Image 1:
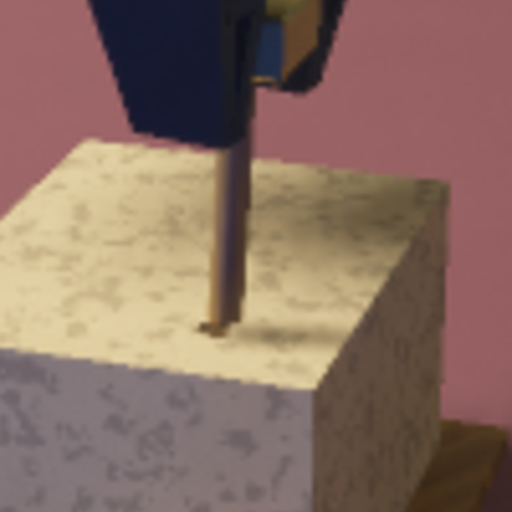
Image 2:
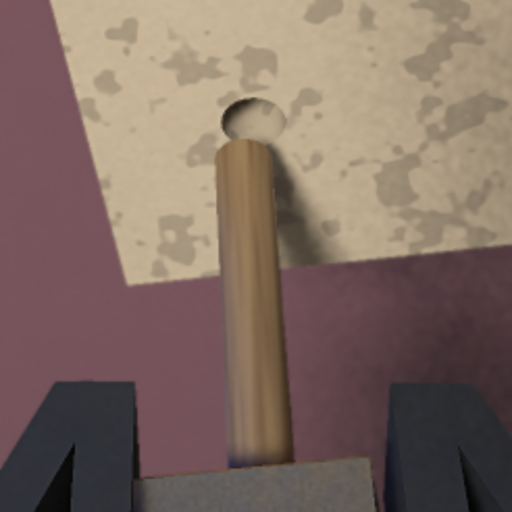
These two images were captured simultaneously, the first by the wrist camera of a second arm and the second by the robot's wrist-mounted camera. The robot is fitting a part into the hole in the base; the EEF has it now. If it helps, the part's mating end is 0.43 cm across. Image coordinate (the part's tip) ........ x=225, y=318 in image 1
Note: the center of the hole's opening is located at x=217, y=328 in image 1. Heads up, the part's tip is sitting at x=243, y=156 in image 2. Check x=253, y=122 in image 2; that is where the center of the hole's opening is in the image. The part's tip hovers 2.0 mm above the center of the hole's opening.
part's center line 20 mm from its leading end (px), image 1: x=233, y=160
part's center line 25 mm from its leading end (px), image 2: x=259, y=433
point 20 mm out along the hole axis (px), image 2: x=262, y=321
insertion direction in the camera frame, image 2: [0.06, -0.55, 0.83]
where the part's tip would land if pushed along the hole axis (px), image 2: x=242, y=137
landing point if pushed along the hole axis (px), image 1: x=225, y=333
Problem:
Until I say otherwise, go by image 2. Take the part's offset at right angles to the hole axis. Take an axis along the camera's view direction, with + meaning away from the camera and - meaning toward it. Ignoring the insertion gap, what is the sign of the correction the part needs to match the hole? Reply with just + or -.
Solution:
-
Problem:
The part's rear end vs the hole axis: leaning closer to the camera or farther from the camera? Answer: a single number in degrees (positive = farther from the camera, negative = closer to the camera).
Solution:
+2.7
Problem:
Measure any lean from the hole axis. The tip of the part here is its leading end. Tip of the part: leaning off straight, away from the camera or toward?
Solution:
Toward
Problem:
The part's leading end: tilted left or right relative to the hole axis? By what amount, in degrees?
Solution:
left, 0.9°
